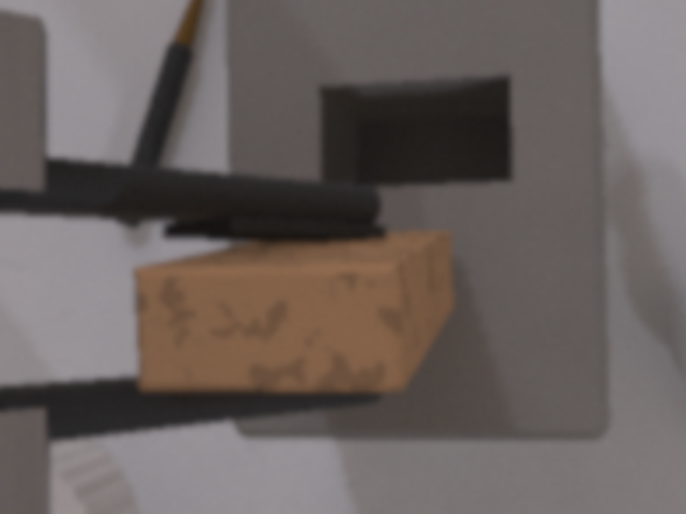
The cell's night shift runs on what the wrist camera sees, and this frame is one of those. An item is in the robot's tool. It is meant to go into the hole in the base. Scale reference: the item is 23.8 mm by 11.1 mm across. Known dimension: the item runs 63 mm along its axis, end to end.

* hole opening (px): (414, 133)
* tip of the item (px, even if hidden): (369, 270)
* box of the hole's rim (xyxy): [319, 75, 513, 189]
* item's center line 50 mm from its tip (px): (294, 312)
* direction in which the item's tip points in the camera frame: [0.19, -0.09, 0.98]
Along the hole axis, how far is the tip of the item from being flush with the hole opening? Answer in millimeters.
Unclear from nearly end-on: probably 0 to 8 mm. A look from the side would settle it.
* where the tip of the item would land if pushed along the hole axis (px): (372, 270)
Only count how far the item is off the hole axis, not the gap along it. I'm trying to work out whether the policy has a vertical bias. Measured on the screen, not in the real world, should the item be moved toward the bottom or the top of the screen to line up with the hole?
Top
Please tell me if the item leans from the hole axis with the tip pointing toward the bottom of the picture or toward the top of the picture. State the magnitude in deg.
up, 5.9°
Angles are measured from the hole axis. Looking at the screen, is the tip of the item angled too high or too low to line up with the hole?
Too high
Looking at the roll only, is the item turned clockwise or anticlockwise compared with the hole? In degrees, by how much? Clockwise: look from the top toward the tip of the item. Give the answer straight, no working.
clockwise, 0.4°
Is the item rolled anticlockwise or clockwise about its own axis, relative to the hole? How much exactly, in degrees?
clockwise, 0.4°
